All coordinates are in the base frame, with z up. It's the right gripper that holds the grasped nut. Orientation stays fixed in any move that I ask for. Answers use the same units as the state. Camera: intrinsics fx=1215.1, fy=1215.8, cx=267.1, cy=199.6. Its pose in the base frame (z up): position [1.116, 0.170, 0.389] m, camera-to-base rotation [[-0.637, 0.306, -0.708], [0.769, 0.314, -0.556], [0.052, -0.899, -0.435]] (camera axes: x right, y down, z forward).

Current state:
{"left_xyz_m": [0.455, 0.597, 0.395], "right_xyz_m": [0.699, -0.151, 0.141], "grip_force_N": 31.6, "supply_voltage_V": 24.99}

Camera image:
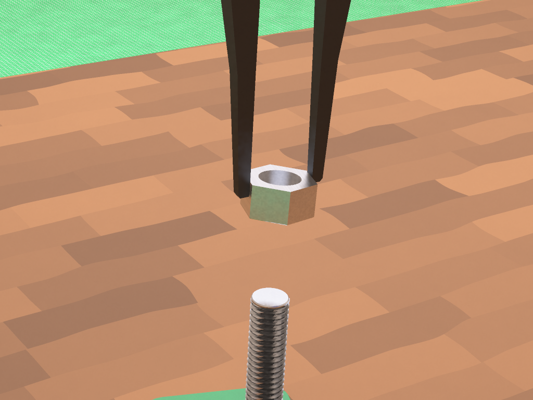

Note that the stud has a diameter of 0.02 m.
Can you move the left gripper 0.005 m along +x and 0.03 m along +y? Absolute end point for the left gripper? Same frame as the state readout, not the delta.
[0.460, 0.627, 0.395]

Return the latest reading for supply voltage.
24.99 V
